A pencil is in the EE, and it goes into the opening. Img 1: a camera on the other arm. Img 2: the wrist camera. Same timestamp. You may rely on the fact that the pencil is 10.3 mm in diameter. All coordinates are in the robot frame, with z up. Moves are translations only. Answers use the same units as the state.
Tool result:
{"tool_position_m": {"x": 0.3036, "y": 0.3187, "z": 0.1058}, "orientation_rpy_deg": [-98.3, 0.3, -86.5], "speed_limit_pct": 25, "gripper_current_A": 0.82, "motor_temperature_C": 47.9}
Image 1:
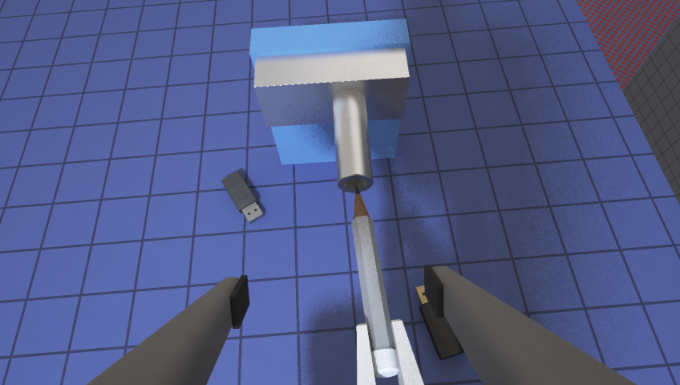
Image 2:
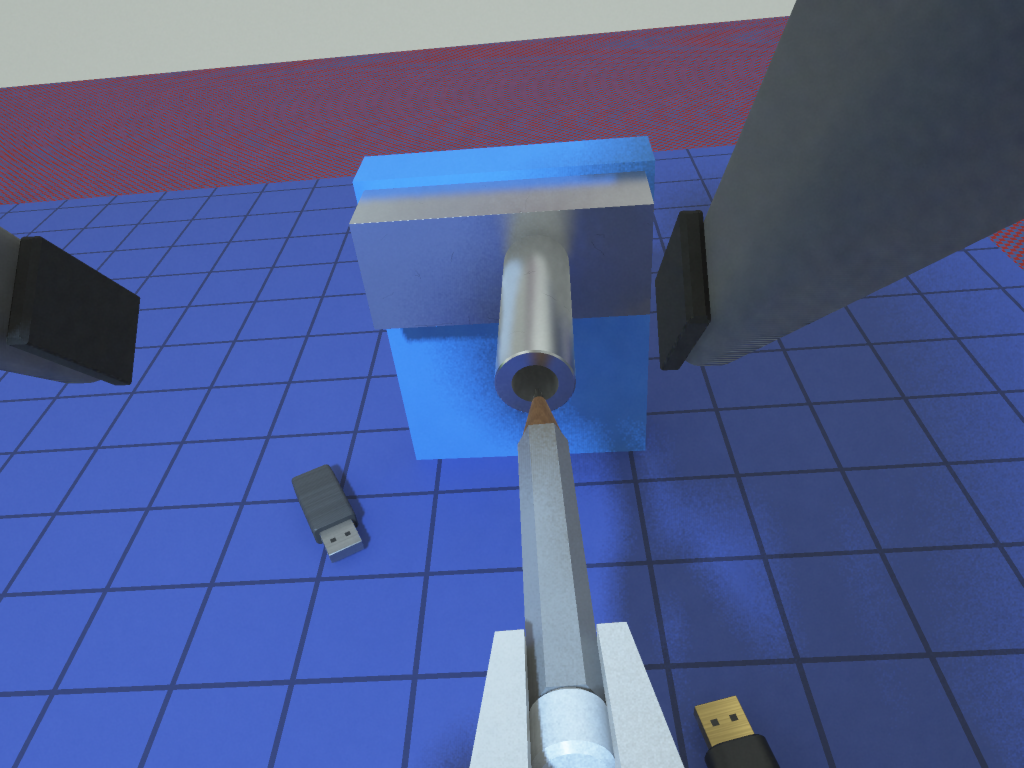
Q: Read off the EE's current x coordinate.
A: 0.3036
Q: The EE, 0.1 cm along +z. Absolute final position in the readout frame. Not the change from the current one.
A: {"x": 0.3036, "y": 0.3187, "z": 0.1068}
